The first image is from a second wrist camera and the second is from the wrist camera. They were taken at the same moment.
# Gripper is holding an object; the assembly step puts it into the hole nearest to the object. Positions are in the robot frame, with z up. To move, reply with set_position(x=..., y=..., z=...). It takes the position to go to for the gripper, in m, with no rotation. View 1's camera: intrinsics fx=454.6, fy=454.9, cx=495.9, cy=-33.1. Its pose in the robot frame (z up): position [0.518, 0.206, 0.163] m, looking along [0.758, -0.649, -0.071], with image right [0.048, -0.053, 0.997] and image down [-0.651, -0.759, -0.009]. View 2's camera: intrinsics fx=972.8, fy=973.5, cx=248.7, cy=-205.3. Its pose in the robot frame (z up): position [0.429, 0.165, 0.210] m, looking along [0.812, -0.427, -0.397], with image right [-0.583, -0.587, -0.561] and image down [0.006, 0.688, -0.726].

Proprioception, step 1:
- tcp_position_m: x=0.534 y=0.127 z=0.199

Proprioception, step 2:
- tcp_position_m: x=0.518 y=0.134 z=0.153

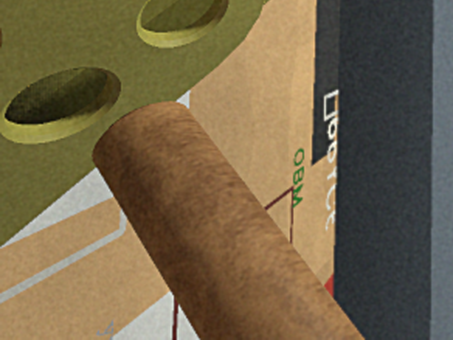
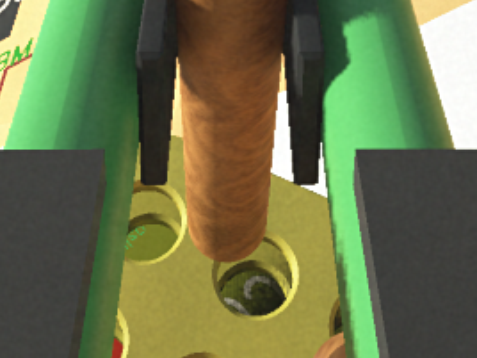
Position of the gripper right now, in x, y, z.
x=0.518 y=0.134 z=0.153
